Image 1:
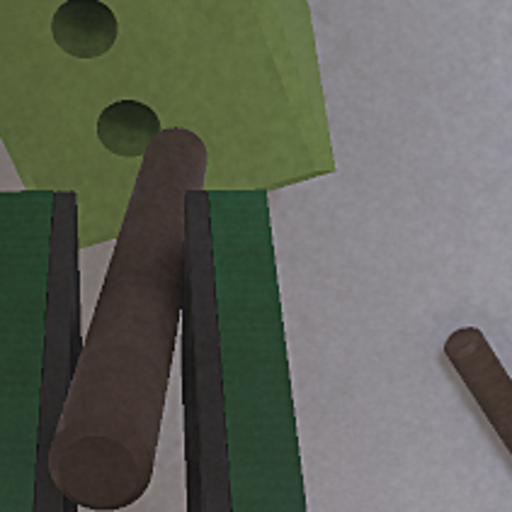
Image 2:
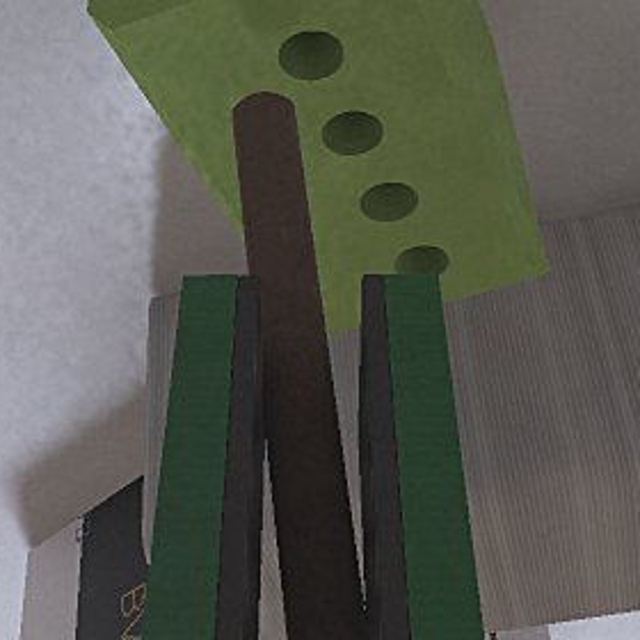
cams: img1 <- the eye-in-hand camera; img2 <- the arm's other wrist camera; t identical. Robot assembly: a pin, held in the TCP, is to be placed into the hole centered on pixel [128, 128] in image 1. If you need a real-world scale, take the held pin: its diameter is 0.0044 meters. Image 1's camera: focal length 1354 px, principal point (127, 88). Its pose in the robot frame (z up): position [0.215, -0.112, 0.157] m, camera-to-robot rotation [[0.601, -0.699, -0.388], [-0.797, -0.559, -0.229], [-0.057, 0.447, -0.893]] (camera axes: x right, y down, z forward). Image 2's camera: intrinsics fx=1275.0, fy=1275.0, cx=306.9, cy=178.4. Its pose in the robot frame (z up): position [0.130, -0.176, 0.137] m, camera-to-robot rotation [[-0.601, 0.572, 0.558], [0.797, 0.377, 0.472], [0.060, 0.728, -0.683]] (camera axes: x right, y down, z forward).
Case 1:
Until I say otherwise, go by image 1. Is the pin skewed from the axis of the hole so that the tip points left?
No

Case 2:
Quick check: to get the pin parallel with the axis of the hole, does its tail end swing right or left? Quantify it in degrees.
Right, 4°

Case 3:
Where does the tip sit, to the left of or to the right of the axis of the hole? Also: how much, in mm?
Right, 3.6 mm

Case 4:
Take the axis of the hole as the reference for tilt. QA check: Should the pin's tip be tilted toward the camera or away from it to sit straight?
The tip should be tilted 10° toward the camera.

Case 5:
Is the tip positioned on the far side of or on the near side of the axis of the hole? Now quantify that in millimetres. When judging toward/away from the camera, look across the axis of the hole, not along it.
Near side, 0.7 mm

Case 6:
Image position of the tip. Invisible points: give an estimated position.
(176, 155)

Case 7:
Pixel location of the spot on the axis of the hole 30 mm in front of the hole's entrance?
(97, 395)

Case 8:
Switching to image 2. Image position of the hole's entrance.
(311, 56)

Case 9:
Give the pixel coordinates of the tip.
(262, 106)

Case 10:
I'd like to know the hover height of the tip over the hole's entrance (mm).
4.5 mm

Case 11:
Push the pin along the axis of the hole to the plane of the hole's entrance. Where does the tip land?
(260, 62)

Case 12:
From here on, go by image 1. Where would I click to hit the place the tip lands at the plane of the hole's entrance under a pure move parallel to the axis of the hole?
(178, 124)

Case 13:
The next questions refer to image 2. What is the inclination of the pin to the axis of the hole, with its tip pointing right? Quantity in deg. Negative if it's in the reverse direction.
-3

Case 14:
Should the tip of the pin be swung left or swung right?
It should be swung right.
